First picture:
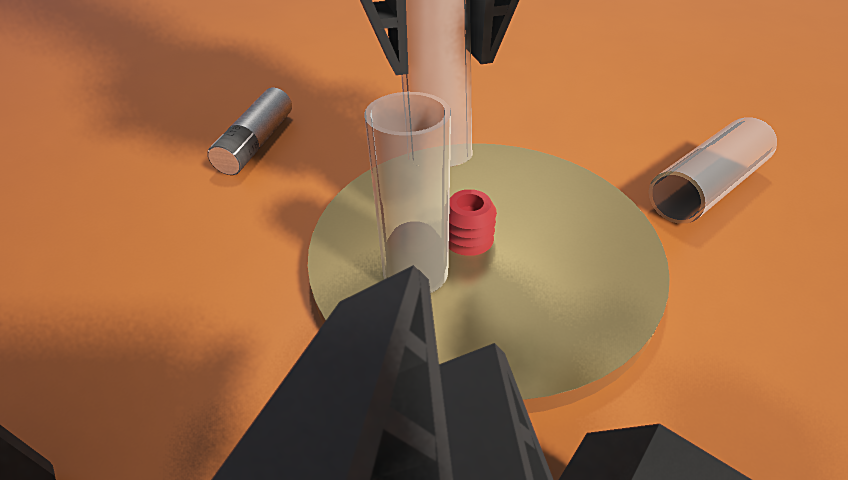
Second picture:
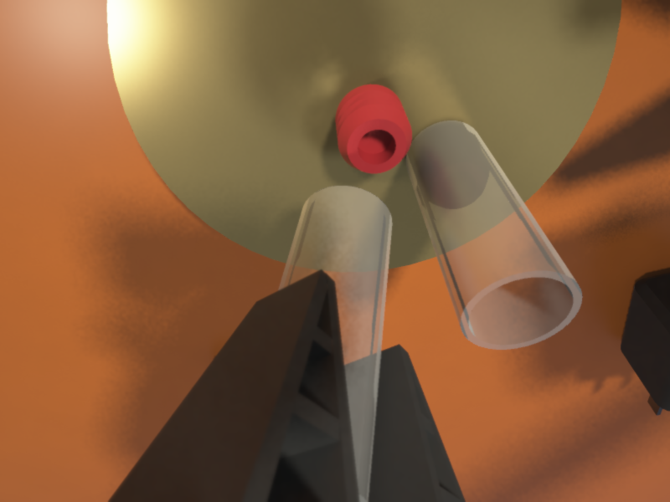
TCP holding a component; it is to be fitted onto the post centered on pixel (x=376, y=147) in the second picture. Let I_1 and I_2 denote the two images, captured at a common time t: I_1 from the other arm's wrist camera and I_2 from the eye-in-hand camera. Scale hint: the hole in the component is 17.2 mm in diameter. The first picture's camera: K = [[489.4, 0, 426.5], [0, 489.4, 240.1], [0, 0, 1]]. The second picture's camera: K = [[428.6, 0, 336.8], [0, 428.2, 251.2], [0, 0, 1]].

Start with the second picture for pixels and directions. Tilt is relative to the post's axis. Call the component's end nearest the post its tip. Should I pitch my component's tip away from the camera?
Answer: Yes.

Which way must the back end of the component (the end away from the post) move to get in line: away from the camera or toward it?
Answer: Toward it

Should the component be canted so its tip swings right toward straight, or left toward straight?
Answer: Left

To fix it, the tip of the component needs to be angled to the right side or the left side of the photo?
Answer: It needs to be angled to the left side.

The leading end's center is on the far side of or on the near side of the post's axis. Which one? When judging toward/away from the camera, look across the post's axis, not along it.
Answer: far side

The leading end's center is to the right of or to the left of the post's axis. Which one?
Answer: left

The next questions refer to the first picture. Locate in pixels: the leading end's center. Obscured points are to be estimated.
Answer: x=440, y=156

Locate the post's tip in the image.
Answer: x=470, y=202

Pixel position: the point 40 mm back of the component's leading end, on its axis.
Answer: x=433, y=14

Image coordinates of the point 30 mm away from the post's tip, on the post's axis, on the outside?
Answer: x=475, y=114

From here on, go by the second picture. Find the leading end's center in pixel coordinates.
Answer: x=346, y=220

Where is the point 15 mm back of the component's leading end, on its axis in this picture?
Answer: x=336, y=272

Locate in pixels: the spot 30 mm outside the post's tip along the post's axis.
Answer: x=398, y=233

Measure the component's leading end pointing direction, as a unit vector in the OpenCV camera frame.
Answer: [0.15, -0.73, 0.66]

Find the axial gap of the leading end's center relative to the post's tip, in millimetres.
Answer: 9.7 mm

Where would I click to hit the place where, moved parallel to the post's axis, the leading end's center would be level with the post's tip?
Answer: x=343, y=195

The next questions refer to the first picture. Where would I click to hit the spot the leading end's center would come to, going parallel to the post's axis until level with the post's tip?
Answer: x=440, y=181
